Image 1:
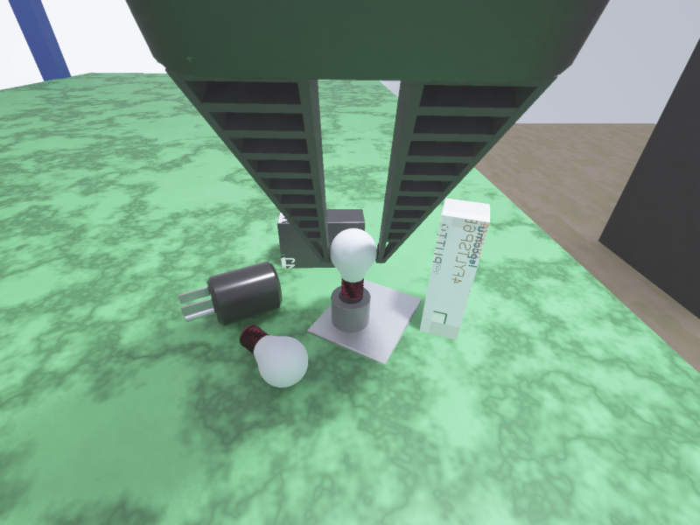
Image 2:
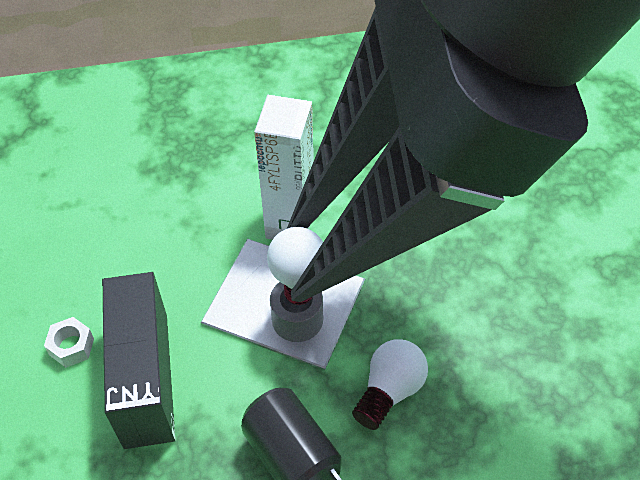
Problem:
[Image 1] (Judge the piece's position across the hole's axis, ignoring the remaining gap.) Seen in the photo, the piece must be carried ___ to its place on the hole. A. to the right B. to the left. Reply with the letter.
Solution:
B

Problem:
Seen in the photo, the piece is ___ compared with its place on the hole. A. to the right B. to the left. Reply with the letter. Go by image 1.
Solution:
A

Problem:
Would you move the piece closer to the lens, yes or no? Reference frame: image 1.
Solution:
No

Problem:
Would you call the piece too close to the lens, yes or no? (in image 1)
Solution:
Yes
